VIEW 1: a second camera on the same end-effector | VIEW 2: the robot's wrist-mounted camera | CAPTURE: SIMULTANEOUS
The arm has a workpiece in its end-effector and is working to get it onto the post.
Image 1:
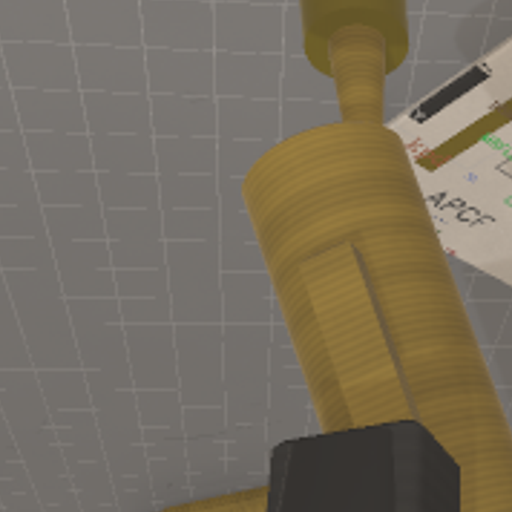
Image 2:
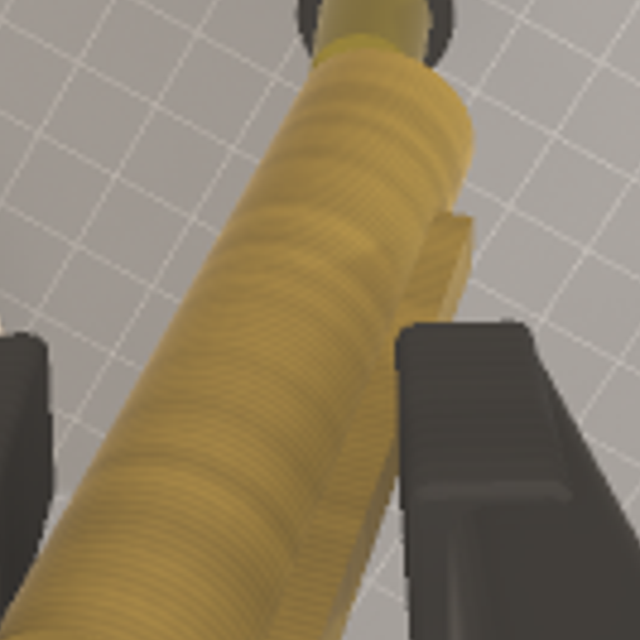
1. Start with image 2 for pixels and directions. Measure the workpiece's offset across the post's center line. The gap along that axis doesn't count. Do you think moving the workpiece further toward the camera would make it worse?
Yes

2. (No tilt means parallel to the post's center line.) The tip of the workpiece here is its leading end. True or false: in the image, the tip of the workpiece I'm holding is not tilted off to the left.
True

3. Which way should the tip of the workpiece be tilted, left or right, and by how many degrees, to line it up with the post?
Left, 10 degrees

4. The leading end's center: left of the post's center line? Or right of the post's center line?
right

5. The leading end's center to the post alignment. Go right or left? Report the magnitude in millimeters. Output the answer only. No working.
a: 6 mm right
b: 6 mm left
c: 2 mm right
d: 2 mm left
d

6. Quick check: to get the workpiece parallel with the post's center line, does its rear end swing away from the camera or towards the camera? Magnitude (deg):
12° towards
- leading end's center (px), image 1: [323, 169]
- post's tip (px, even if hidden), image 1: [364, 144]
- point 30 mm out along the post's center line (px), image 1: [392, 486]
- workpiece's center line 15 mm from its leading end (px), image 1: [384, 340]
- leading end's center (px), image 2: [385, 126]
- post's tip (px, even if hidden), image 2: [352, 139]
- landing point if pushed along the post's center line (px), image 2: [388, 107]
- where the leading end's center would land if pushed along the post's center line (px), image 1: [321, 134]

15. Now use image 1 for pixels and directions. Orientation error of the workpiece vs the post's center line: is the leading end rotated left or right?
left
